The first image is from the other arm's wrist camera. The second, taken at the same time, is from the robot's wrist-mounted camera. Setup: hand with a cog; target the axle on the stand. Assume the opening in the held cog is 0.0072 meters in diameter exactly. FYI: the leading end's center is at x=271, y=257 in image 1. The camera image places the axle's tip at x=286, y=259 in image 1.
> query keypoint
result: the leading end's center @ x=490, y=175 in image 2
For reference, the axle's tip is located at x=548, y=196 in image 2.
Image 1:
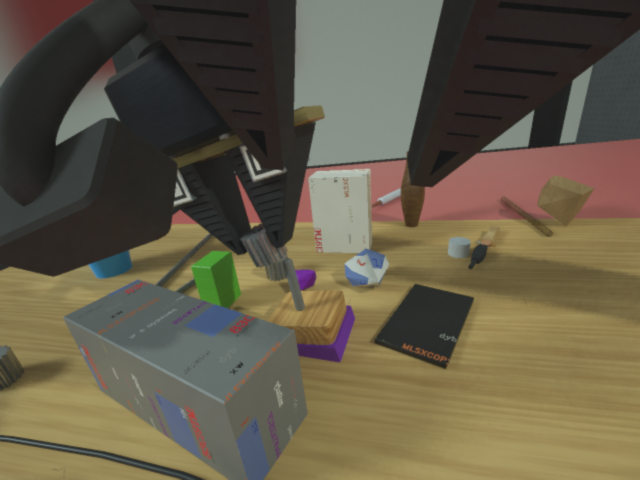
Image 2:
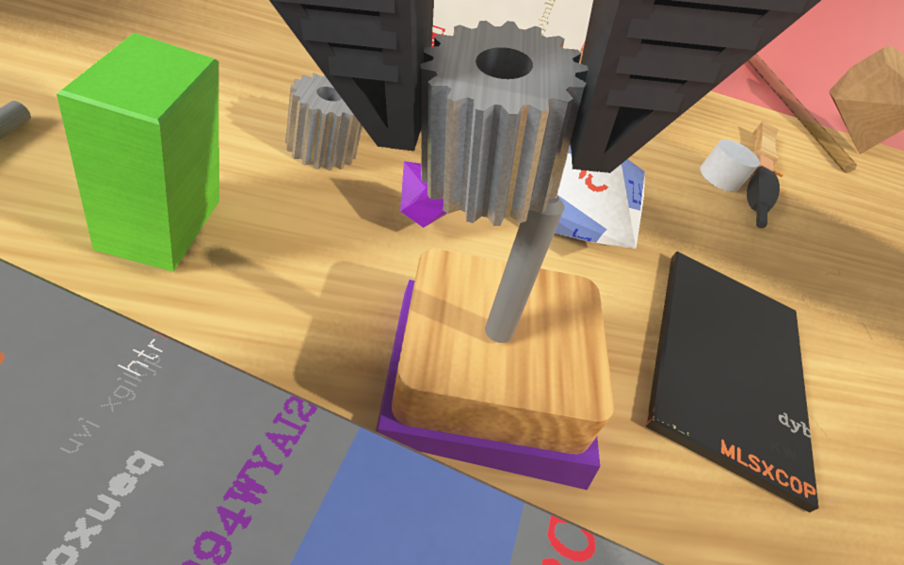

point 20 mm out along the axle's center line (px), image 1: x=277, y=227
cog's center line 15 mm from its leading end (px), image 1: x=260, y=235
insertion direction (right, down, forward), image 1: [0.21, 0.91, 0.37]
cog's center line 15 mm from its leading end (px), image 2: x=501, y=87
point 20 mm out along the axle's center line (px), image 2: x=594, y=74
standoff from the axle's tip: 1.8 mm
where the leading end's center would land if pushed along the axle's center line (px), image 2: x=488, y=185
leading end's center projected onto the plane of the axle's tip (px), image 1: x=272, y=260

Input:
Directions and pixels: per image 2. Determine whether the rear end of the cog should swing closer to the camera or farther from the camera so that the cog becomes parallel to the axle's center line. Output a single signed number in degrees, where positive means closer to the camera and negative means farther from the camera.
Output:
-8

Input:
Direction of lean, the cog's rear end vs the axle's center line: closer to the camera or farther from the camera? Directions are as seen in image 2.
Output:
closer

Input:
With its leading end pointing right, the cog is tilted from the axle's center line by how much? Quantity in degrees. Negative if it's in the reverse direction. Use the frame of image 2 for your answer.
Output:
6

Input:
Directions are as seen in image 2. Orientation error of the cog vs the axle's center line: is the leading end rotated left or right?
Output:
right

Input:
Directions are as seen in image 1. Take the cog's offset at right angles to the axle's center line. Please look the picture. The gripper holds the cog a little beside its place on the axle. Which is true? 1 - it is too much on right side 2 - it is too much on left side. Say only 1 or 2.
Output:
2

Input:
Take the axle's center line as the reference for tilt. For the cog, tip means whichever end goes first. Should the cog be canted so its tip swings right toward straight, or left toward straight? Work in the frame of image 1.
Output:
Left

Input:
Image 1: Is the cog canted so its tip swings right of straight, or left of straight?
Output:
Right
